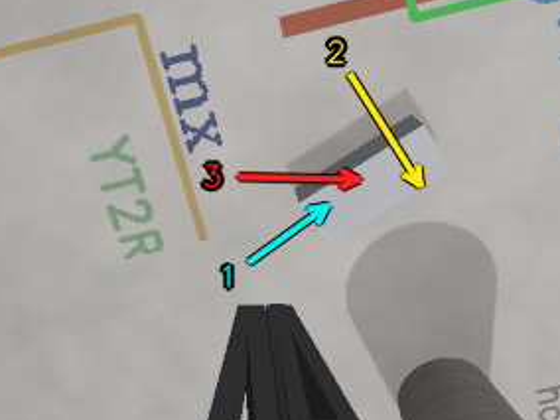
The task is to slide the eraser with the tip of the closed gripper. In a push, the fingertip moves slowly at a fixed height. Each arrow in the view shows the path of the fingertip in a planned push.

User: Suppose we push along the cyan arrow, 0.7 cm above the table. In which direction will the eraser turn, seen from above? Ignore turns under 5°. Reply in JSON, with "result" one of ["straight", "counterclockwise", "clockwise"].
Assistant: {"result": "straight"}
